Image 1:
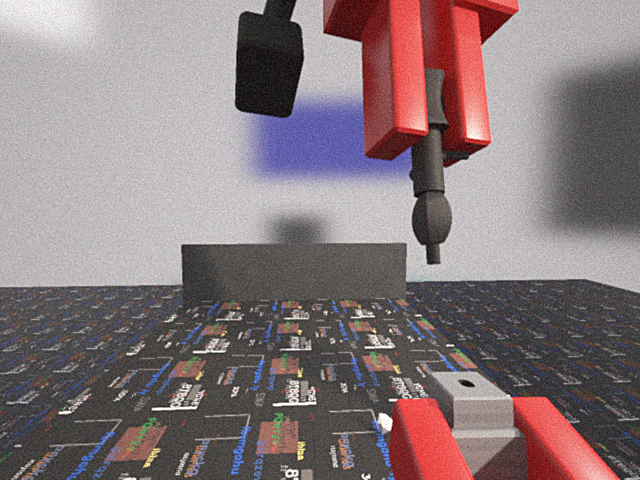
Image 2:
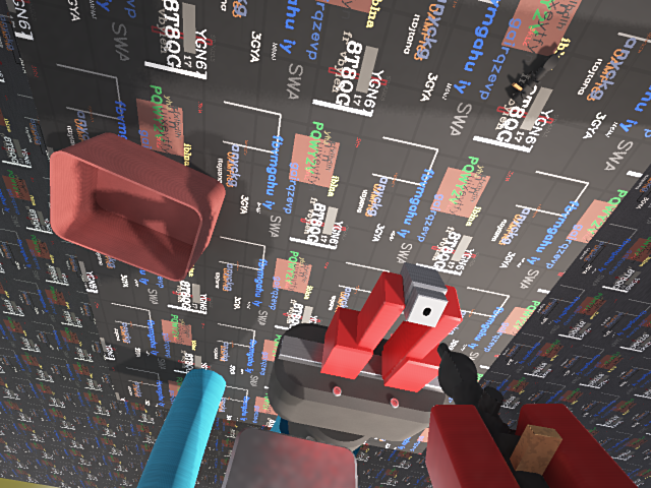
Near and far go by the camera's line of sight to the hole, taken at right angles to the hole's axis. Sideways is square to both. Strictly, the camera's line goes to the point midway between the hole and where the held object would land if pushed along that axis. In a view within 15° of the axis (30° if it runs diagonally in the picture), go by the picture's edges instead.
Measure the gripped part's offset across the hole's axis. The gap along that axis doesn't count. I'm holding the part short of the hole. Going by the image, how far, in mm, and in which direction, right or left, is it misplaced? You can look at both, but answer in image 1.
6.7 mm, left

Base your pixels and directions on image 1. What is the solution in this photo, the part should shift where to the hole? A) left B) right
B

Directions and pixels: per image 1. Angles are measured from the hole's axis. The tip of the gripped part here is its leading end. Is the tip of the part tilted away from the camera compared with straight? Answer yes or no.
no

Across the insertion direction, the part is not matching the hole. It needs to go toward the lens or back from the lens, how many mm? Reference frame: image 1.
Toward the lens, 3.4 mm.

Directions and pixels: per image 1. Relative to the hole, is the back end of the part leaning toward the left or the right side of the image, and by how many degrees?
Toward the left side, 3 degrees

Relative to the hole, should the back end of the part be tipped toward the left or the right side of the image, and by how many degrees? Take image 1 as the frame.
Toward the right side, 3 degrees
